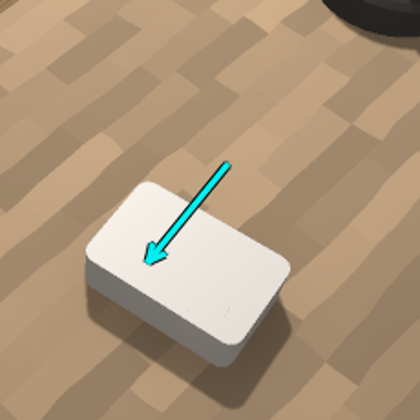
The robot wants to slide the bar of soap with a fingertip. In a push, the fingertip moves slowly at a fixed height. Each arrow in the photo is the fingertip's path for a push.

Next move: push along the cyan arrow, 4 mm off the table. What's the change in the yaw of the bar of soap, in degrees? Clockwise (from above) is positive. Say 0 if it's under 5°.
-31

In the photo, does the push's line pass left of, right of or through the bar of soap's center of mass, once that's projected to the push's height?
Left of it

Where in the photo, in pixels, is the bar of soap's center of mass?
(184, 272)

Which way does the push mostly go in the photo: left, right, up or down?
down
